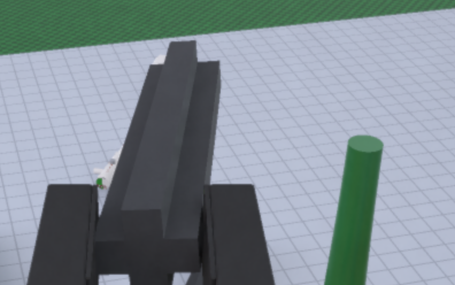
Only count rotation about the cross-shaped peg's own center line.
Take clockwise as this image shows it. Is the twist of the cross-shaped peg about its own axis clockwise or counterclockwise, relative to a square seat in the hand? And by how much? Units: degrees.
counterclockwise, 5.4°
